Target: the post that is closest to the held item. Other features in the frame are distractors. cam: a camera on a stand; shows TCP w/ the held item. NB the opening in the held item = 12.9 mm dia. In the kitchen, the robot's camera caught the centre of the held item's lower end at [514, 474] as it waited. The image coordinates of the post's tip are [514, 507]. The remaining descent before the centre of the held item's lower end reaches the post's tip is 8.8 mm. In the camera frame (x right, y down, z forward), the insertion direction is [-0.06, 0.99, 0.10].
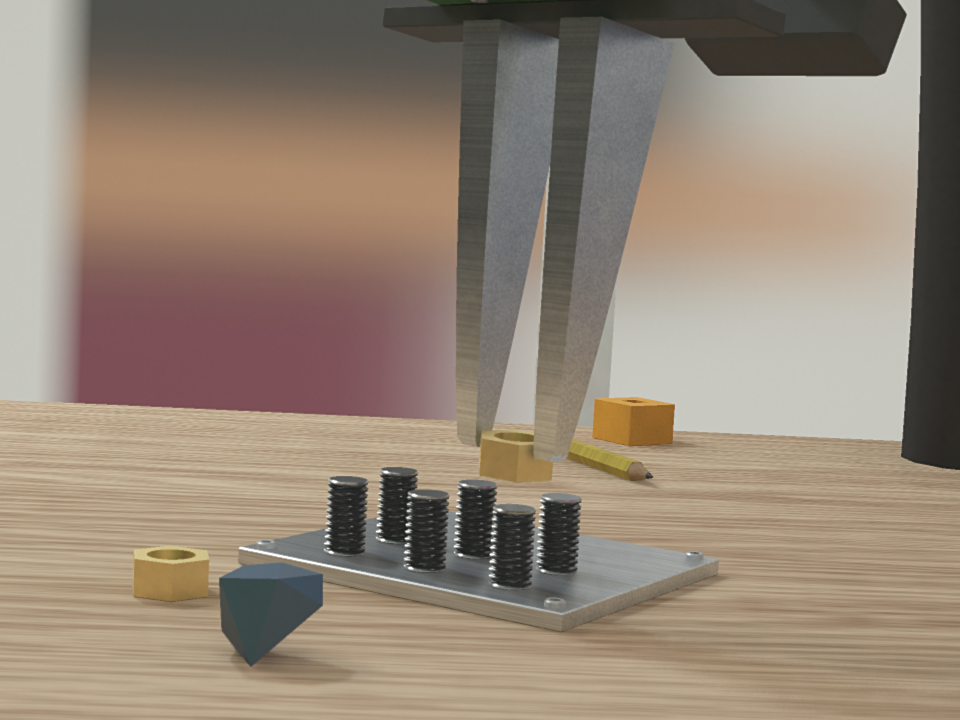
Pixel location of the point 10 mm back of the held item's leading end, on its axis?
[517, 437]
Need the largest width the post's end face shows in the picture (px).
43 px
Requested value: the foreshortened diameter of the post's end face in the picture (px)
8 px
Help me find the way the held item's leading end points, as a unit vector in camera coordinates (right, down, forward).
[-0.08, 0.99, 0.14]
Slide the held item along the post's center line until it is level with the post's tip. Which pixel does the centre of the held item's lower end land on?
[512, 507]
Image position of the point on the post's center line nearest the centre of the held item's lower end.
[516, 474]
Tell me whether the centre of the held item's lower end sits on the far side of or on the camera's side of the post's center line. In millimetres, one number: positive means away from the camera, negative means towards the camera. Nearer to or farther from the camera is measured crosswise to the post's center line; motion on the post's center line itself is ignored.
1
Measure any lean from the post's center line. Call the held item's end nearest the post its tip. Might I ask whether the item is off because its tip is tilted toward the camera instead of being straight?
No
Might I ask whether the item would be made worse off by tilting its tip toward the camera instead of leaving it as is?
No
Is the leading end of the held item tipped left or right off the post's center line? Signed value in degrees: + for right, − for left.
-1.3
